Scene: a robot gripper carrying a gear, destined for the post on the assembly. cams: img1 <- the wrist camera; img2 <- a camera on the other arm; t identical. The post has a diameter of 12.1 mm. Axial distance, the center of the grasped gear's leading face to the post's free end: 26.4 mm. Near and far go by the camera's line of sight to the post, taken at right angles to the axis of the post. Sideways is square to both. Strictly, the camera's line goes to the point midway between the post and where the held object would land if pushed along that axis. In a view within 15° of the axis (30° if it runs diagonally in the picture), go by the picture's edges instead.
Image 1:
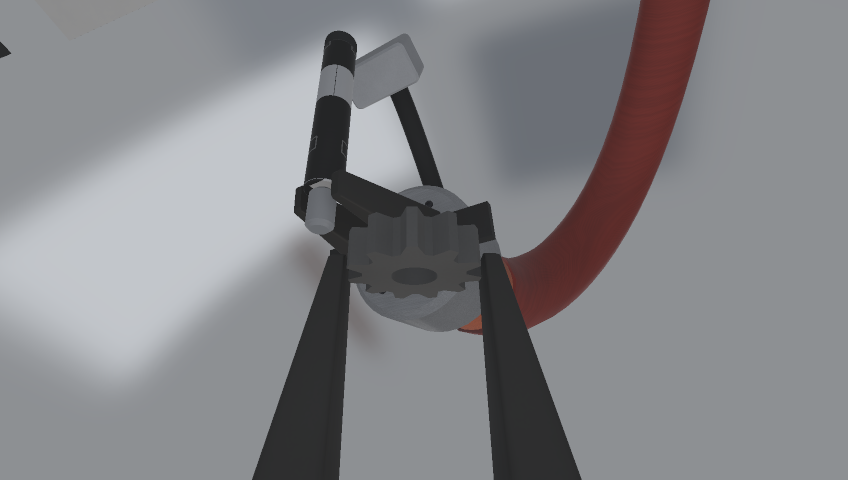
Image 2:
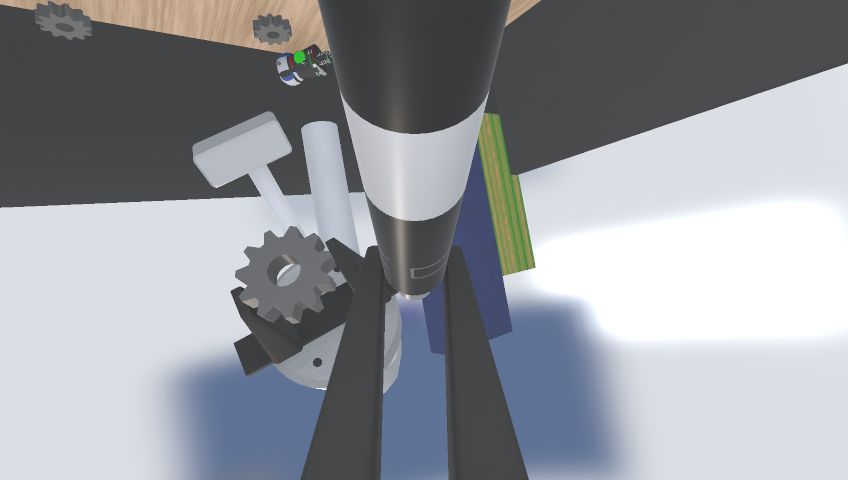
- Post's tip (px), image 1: (319, 229)
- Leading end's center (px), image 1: (414, 241)
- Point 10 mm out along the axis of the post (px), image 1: (316, 251)
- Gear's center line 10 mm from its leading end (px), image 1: (414, 271)
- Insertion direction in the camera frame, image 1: [-0.01, -0.87, 0.49]
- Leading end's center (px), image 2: (283, 270)
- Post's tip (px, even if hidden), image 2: (414, 283)
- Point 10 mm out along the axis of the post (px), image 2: (414, 291)
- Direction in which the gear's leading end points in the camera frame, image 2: [-0.02, -0.39, -0.92]
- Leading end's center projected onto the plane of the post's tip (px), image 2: (260, 247)
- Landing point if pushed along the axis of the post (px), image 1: (412, 171)

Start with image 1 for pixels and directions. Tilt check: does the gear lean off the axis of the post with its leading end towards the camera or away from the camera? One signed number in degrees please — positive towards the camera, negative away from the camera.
2

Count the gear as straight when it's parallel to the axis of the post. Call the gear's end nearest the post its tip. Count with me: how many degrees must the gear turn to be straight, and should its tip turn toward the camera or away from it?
2 degrees, away from the camera.

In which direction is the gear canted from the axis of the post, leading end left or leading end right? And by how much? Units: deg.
0°

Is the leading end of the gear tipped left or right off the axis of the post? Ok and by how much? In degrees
0°

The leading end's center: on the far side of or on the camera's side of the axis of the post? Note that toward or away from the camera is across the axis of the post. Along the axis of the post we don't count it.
Camera's side

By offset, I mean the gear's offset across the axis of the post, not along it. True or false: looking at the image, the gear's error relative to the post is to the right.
True

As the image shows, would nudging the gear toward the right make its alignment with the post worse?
Yes

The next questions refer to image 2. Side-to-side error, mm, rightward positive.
-37.5 mm

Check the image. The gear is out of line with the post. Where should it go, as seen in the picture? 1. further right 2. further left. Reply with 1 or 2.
1
